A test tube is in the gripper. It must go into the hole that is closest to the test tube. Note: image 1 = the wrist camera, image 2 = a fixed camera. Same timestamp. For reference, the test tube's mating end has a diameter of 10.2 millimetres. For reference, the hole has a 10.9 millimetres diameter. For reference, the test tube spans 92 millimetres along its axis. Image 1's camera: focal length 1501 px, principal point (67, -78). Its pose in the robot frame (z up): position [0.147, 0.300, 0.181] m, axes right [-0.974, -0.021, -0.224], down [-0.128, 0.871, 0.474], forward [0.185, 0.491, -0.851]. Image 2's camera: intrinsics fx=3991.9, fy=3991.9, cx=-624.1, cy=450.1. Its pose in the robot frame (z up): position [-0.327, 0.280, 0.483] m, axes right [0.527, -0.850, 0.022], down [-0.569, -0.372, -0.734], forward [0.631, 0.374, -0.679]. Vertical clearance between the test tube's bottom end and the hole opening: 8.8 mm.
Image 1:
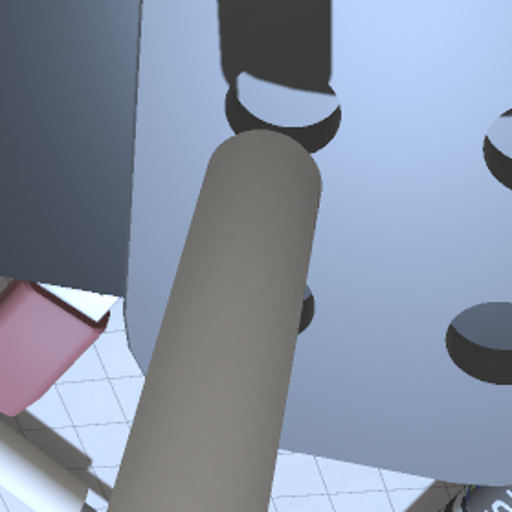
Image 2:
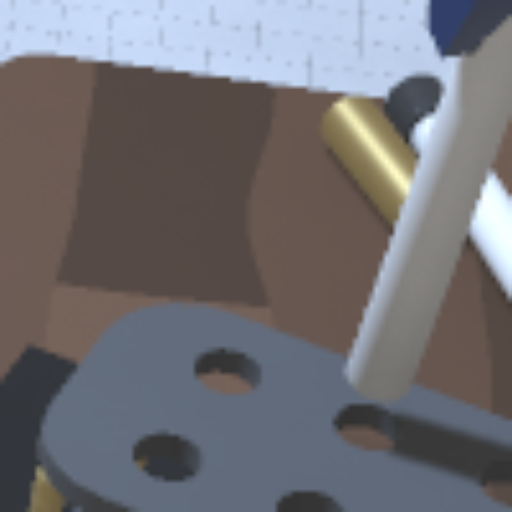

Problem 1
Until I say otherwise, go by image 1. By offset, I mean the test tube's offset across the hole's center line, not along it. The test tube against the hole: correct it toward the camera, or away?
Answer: toward the camera
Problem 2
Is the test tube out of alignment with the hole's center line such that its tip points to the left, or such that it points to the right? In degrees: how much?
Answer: Right, 1°
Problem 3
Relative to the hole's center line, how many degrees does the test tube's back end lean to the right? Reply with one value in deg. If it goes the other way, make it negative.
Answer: -1
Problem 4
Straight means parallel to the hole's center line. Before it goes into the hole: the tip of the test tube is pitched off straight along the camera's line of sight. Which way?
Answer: Away from the lens
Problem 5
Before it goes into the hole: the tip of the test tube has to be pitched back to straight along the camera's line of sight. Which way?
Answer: Toward the lens
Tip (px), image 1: (265, 173)
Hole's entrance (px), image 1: (282, 110)
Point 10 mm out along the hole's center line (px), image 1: (270, 177)
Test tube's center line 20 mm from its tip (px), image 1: (231, 319)
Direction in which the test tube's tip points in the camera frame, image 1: [0.24, -0.41, 0.88]
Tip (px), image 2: (377, 381)
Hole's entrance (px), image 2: (368, 427)
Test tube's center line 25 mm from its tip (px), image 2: (420, 260)
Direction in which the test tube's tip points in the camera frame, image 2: [-0.09, 0.72, 0.69]
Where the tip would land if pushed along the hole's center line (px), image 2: (366, 423)
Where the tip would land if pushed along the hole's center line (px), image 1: (275, 115)
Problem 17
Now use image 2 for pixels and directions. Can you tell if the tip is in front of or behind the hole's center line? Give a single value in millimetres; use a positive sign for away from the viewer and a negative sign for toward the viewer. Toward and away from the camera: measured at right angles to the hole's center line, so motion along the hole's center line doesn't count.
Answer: 0.7
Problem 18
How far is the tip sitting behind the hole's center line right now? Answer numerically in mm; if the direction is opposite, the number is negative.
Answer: 0.7
